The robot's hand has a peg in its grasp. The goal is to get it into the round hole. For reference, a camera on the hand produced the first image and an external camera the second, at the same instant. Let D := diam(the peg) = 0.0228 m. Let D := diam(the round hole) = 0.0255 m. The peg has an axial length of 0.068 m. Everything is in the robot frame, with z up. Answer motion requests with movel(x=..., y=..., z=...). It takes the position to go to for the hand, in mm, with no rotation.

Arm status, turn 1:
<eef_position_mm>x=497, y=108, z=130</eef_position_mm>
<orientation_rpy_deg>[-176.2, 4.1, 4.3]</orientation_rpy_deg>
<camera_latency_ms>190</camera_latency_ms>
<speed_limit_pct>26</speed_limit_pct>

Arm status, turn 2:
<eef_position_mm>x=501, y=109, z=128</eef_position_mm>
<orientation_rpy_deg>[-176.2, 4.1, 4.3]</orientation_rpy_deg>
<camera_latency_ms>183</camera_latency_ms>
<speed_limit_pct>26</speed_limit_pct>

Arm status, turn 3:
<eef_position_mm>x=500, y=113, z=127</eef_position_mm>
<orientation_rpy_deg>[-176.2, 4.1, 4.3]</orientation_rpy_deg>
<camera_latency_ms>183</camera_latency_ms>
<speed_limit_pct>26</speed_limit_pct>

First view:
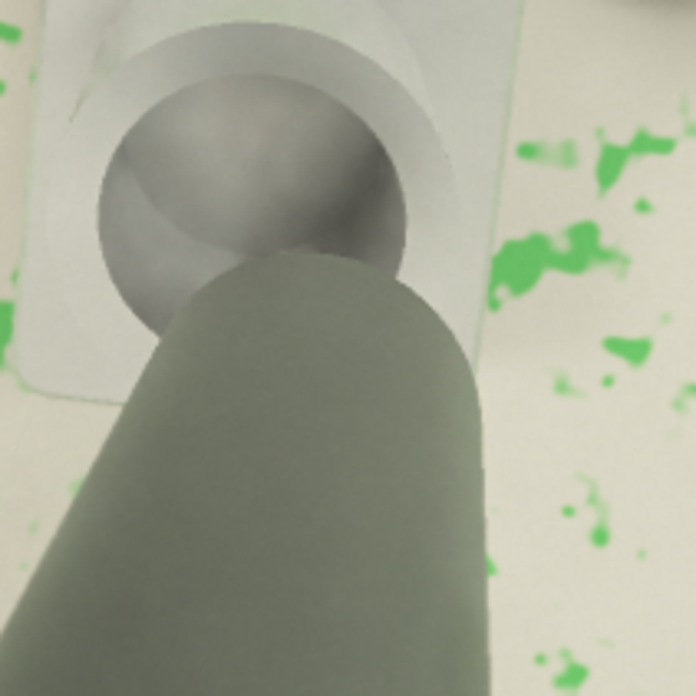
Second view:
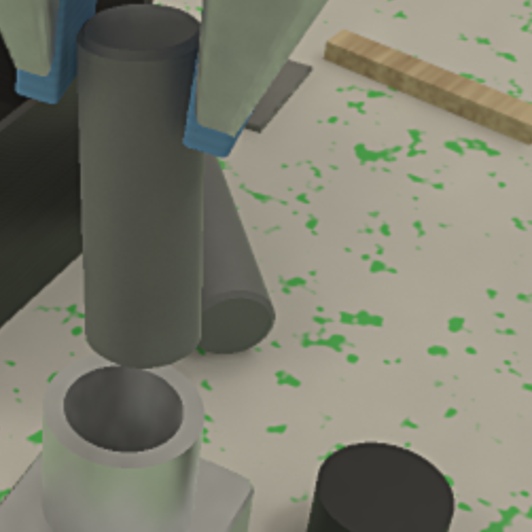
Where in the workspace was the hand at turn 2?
x=501, y=109, z=128
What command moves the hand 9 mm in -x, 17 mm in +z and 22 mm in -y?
movel(x=491, y=91, z=144)
